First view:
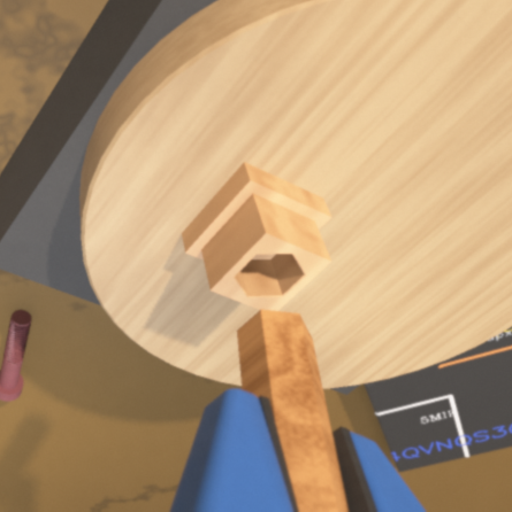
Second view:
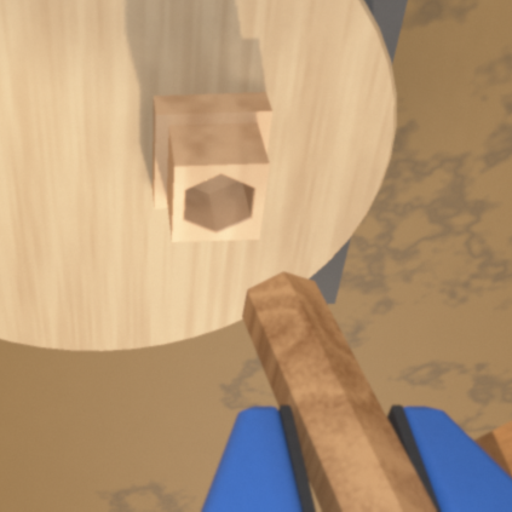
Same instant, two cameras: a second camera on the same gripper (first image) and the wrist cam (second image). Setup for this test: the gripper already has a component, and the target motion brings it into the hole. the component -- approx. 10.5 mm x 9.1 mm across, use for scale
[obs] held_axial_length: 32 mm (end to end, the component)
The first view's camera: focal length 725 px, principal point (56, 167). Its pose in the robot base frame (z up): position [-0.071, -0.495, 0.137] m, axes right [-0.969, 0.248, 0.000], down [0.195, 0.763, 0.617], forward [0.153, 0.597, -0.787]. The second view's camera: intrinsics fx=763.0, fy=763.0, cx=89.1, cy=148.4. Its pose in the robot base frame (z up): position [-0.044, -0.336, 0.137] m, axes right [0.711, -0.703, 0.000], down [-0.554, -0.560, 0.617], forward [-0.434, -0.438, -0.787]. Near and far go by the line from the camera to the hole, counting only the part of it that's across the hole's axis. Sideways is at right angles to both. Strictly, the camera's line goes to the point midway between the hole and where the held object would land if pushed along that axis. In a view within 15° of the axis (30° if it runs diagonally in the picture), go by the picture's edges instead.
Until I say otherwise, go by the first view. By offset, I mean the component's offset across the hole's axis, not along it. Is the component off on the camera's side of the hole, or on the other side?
the camera's side
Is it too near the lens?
Yes
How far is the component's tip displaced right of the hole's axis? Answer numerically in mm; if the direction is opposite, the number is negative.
-1.9
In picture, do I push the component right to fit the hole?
Yes
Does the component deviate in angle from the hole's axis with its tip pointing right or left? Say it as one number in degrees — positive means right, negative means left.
+6
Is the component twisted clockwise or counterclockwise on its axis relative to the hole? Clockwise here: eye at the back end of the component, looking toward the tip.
clockwise
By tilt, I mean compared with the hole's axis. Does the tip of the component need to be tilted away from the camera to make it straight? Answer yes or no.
no
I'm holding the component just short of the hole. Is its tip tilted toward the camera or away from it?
Away from the camera.
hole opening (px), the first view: (269, 276)
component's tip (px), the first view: (274, 333)
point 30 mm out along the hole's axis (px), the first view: (323, 444)
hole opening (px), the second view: (218, 204)
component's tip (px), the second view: (277, 297)
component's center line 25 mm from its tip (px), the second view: (361, 478)
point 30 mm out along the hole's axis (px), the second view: (253, 381)
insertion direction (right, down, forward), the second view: [0.00, -0.62, 0.79]
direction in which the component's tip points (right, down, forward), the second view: [-0.16, -0.61, 0.78]
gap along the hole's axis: 15.7 mm
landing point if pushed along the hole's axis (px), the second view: (256, 215)
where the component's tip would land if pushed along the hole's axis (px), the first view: (250, 255)
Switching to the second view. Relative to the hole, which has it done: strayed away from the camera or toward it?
away
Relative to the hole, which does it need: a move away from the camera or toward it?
toward
